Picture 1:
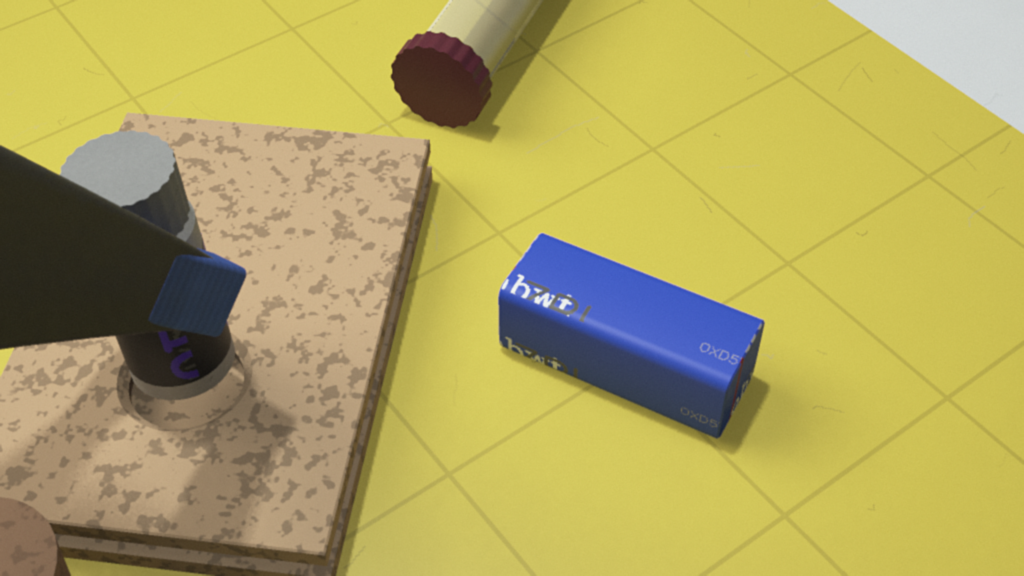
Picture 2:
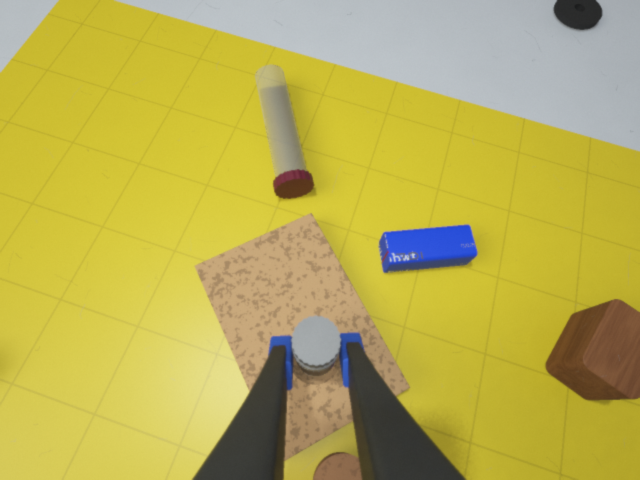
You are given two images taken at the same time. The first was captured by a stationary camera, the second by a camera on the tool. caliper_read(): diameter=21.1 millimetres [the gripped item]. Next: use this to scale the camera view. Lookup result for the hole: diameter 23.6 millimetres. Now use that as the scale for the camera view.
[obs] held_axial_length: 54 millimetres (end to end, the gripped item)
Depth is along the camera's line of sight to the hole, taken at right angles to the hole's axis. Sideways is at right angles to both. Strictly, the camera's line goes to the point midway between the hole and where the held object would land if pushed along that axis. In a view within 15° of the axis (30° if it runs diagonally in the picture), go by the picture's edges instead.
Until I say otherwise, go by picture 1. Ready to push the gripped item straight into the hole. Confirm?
No. Swing the gripped item's rear end 2° closer to the camera, pivoting on its lower end. Then slide it straight in.
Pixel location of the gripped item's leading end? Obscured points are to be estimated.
(184,364)
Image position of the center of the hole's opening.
(184,375)
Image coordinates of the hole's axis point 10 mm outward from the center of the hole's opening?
(175,345)
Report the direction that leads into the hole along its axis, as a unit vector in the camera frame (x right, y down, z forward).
[0.00, 0.65, 0.76]
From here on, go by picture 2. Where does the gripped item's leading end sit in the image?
(315,355)
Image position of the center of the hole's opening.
(314,357)
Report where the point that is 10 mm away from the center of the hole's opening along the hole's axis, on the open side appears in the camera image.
(315,355)
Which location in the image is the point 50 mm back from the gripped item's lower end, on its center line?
(316,341)
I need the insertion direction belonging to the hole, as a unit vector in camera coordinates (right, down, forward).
[-0.05, 0.37, 0.93]
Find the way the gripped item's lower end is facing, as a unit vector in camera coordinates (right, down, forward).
[-0.01, 0.38, 0.93]
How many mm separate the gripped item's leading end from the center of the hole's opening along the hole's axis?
3.4 mm
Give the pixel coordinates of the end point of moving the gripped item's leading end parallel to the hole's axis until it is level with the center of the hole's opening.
(315,356)
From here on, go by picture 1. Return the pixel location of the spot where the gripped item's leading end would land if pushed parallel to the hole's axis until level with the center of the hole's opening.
(188,375)
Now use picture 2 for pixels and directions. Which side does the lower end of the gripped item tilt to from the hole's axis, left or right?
right
